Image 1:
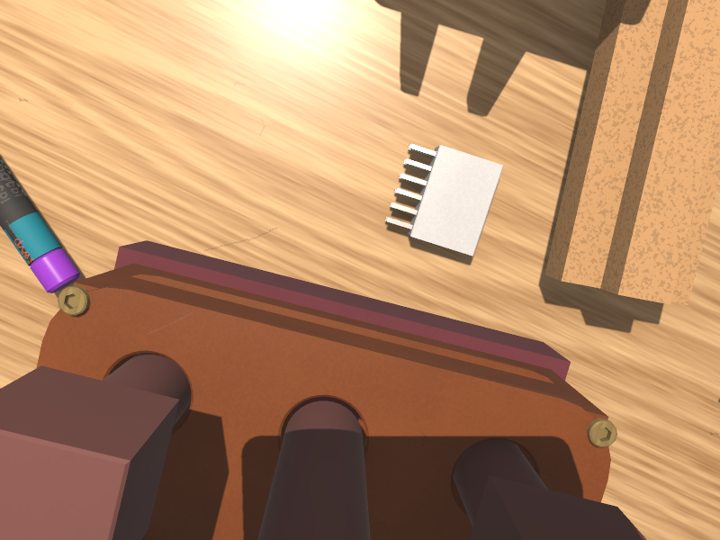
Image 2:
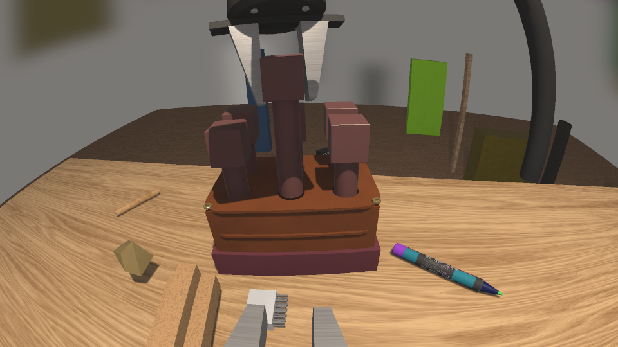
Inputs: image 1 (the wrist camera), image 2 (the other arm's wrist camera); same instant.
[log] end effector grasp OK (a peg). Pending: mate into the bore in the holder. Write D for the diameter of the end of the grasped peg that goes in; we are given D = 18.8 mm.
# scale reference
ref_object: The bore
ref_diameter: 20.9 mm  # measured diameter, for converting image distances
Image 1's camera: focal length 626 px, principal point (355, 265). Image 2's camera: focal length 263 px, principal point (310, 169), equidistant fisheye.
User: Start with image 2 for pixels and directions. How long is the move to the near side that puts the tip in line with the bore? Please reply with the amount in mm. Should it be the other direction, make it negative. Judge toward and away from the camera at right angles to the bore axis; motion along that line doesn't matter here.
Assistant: -0.5
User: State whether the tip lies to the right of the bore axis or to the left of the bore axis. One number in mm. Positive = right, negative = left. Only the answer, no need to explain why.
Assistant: 0.0
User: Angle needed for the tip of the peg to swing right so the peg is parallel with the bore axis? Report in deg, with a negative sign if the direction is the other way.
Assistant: 0
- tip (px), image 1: (323, 438)
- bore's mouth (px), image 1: (323, 439)
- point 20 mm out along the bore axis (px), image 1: (320, 475)
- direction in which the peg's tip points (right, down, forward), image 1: [-0.02, -0.11, 0.99]
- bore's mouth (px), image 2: (291, 192)
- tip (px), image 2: (291, 191)
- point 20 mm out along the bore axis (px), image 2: (289, 170)
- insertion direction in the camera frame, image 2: [0.03, 0.89, 0.46]
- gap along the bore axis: 1.1 mm
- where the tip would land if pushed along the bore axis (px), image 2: (291, 192)
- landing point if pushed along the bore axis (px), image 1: (323, 437)
